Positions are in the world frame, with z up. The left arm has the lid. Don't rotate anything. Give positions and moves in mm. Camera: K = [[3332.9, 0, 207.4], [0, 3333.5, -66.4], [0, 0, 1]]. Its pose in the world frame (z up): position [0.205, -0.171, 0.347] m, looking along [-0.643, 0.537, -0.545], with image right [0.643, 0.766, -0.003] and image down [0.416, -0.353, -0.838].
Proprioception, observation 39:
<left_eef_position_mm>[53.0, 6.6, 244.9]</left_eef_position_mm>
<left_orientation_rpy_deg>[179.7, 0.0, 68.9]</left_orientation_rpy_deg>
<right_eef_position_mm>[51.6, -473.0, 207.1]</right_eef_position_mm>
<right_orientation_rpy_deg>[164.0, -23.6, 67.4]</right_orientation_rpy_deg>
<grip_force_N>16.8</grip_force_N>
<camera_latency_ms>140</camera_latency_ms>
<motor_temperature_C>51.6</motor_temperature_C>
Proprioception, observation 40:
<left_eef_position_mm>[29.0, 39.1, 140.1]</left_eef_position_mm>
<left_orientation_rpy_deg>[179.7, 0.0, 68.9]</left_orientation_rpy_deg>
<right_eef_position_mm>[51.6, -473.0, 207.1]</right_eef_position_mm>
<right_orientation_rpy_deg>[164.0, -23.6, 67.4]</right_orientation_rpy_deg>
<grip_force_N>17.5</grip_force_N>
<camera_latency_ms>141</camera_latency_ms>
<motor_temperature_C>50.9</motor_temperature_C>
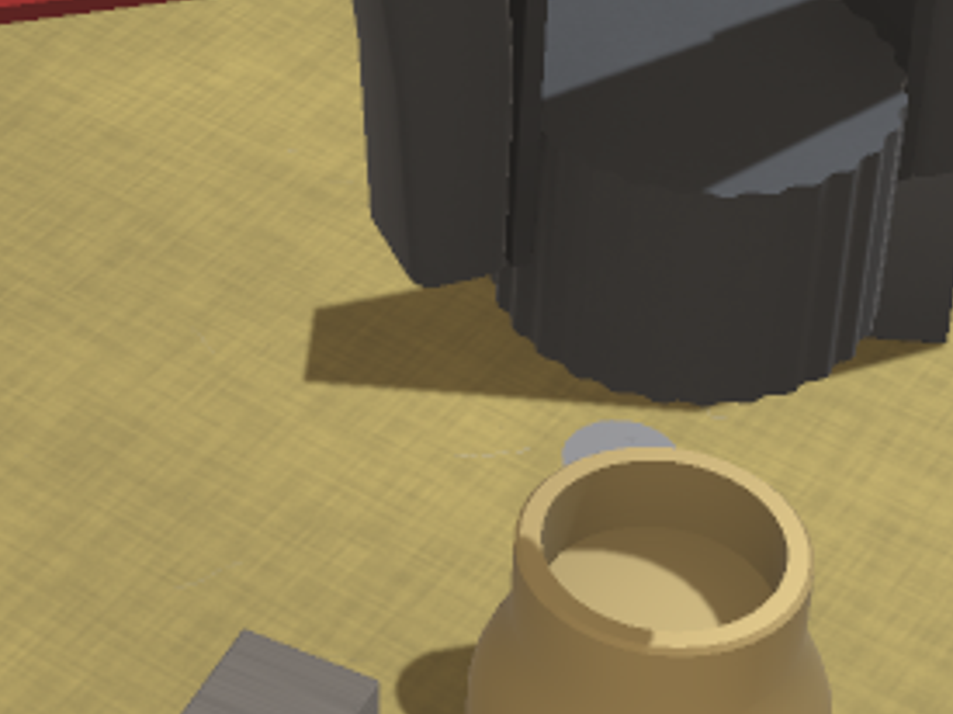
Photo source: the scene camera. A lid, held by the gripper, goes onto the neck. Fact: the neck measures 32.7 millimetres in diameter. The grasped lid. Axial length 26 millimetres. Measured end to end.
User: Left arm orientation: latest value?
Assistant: [179.7, 0.0, 68.9]
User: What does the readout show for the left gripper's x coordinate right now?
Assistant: 29.0
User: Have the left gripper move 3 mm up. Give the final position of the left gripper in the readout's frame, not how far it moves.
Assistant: [29.0, 39.1, 143.1]
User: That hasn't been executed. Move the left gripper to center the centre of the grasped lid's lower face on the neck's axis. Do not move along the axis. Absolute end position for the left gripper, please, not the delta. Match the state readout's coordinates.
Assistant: [29.8, 39.2, 140.1]
